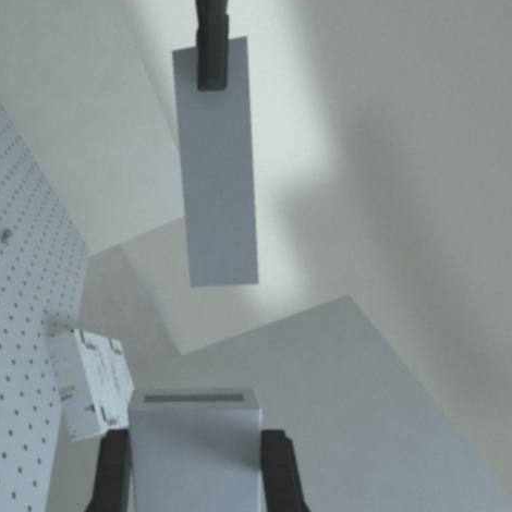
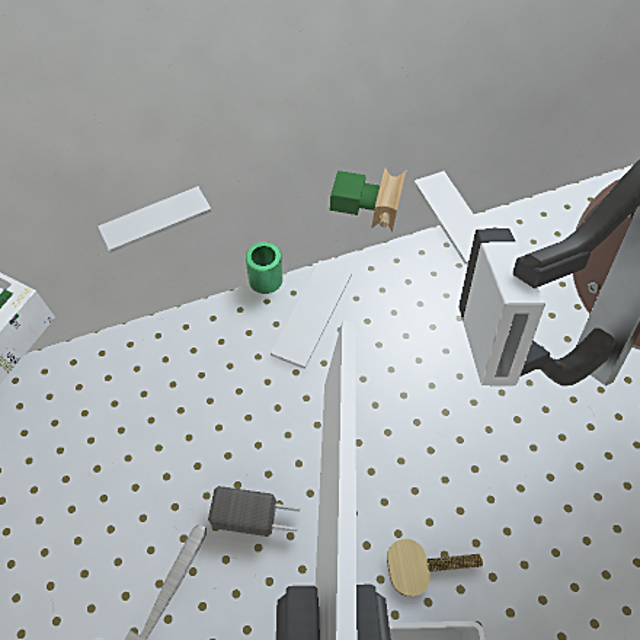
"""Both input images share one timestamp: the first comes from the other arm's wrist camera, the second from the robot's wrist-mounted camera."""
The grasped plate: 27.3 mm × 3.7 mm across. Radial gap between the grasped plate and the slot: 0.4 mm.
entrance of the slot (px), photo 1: (193, 397)
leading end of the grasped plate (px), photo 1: (224, 285)
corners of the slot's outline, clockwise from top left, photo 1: (144, 394), (242, 393), (244, 400), (143, 401)
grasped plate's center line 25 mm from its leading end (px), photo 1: (220, 223)
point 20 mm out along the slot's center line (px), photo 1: (191, 330)
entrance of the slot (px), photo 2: (511, 347)
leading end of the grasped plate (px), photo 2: (338, 355)
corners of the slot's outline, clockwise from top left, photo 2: (514, 314), (529, 314), (507, 378), (494, 378)
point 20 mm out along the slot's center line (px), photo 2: (526, 389)
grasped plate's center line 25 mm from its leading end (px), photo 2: (337, 419)
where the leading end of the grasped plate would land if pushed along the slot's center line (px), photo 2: (337, 314)
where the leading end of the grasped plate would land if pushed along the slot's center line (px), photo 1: (224, 331)
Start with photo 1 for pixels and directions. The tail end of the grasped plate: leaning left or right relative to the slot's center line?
left
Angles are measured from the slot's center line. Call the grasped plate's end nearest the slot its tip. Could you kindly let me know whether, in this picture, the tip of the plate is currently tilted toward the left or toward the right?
The tip is tilted toward the right.
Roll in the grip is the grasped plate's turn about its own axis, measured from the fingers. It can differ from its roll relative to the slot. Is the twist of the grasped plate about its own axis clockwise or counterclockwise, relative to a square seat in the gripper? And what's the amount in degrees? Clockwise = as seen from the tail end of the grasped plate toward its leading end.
12° clockwise
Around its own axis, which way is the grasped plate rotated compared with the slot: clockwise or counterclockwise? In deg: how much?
10° clockwise
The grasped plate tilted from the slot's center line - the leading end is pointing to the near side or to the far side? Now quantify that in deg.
2° to the near side
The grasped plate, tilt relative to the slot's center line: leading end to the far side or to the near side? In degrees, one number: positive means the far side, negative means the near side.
-2
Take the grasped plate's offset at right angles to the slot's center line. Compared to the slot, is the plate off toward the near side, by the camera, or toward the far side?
Toward the far side, 59.0 mm.
